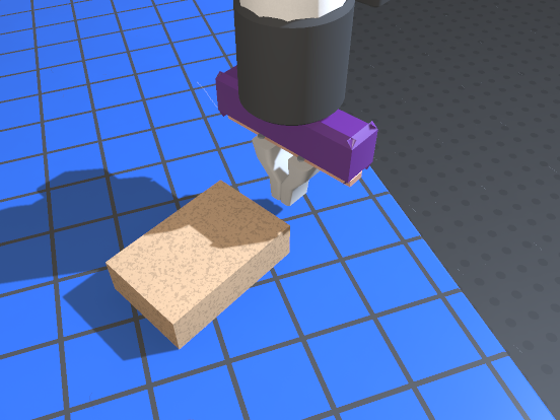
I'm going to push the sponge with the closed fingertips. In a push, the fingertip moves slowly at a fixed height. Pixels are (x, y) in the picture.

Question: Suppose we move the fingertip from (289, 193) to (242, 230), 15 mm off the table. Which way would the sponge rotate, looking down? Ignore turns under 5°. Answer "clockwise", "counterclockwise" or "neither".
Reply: neither
